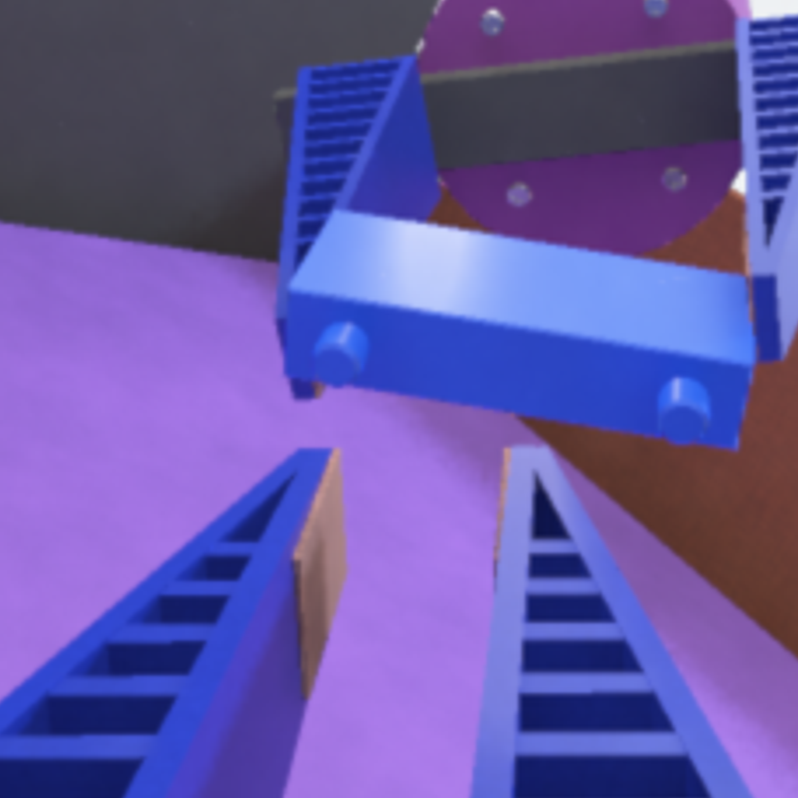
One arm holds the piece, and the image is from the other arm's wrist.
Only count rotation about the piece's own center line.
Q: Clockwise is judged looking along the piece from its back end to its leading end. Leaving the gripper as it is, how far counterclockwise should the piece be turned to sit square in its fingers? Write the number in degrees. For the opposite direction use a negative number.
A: -16

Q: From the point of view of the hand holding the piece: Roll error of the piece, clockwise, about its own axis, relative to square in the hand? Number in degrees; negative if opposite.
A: -16

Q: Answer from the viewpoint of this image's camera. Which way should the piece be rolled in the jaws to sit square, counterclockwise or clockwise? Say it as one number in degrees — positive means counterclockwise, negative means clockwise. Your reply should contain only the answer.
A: 16
